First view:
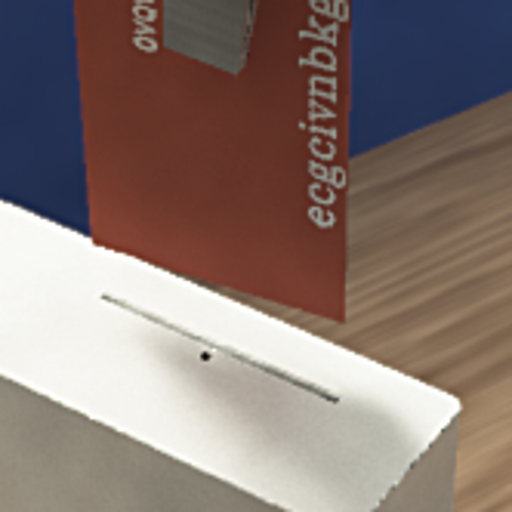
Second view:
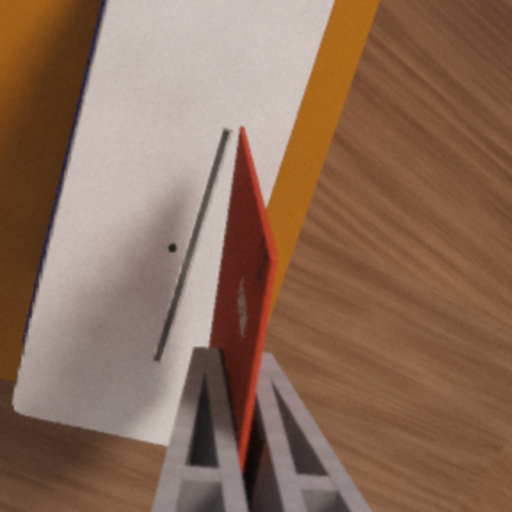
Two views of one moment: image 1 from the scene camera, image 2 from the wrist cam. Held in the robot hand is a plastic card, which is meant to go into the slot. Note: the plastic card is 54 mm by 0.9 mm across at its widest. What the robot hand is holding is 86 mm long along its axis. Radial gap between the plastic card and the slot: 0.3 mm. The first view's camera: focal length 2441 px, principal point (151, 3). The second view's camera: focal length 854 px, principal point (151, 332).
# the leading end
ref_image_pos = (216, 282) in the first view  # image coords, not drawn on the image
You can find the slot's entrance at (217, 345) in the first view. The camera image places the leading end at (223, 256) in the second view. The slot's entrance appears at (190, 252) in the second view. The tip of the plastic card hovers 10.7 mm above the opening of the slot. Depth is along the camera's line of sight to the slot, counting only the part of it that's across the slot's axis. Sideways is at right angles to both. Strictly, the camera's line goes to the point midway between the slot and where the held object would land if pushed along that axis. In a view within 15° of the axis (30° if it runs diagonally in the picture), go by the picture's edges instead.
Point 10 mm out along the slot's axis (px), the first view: (217, 306)
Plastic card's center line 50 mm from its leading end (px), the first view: (210, 90)
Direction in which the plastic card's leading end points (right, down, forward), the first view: [0.04, 0.77, 0.63]
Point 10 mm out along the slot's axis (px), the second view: (195, 265)
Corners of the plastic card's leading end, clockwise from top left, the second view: (238, 132), (243, 133), (209, 366), (205, 366)
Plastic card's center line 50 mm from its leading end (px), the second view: (229, 353)
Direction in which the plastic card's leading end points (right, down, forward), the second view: [0.06, -0.38, 0.92]
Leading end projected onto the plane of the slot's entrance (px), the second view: (216, 242)
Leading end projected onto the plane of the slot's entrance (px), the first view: (215, 325)
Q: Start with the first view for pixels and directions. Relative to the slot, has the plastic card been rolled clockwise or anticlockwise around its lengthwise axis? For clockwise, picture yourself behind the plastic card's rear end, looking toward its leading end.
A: Anticlockwise
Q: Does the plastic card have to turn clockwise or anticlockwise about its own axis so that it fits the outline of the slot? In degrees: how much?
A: Clockwise, 9°
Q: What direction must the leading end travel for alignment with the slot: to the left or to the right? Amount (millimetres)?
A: 0 mm
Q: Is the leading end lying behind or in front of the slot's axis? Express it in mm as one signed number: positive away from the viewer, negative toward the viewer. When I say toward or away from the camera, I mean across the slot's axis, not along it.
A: +6
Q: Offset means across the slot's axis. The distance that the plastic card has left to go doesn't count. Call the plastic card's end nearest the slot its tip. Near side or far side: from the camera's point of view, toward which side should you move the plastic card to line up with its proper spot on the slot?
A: Near side
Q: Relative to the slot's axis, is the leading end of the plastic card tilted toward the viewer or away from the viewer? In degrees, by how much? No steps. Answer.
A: Away, 7°
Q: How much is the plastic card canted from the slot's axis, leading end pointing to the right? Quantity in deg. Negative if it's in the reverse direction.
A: +1
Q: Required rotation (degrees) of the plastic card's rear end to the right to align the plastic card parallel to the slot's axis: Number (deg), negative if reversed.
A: +1
